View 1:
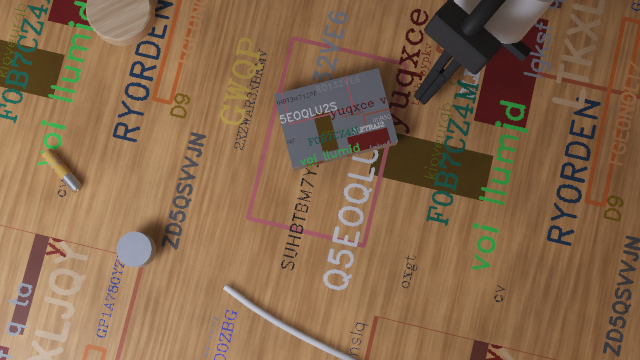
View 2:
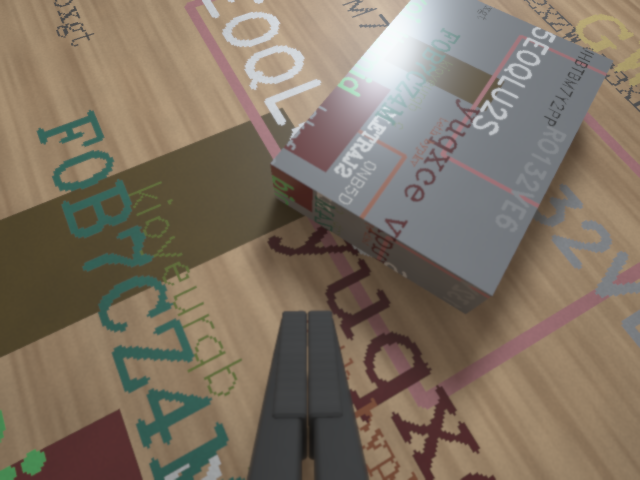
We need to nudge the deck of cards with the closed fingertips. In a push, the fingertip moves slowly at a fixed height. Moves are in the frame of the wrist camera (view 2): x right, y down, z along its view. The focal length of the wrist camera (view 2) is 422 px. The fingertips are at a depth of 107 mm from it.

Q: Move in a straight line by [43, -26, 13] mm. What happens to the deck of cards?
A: It slides, and turns counterclockwise by about 15° (seen from above).
